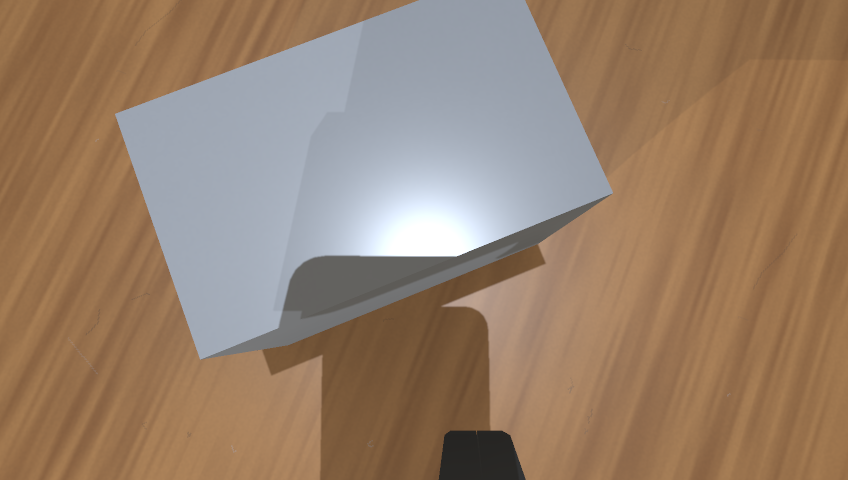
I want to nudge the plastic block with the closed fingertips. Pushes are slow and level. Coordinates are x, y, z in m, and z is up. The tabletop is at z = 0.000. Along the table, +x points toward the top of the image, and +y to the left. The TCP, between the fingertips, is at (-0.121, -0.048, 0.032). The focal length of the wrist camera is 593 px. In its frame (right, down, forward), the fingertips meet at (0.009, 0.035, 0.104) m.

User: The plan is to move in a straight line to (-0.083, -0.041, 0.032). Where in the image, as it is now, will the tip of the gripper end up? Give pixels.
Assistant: (434, 224)

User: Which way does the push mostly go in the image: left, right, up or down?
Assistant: up

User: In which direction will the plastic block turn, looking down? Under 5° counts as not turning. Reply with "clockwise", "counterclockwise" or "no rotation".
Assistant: counterclockwise
